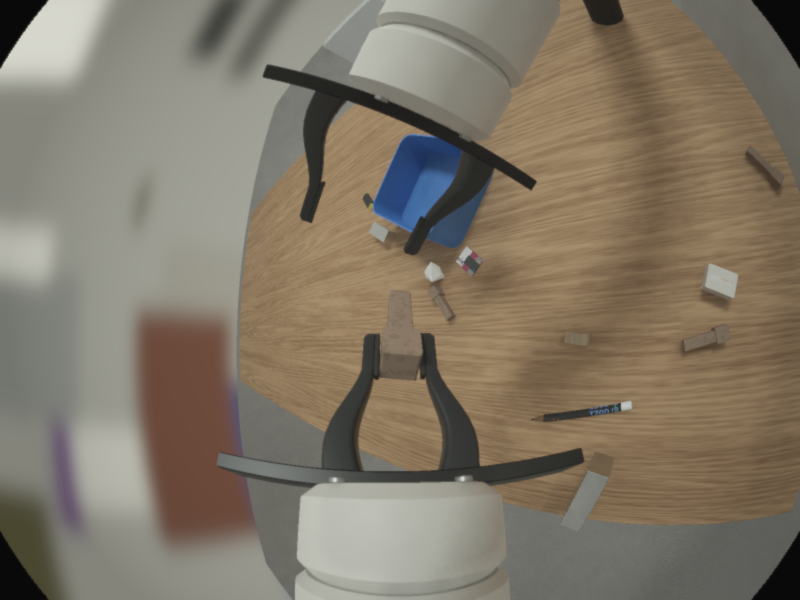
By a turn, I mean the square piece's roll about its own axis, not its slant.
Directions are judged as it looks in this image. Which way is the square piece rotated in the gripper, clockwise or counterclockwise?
clockwise

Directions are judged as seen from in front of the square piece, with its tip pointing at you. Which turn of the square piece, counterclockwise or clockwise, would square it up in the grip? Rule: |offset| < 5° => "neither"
clockwise

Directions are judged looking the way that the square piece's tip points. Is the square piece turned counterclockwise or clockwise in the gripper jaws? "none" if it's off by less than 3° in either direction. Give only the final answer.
clockwise

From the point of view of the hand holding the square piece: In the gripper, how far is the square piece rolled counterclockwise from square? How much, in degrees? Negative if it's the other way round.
-8
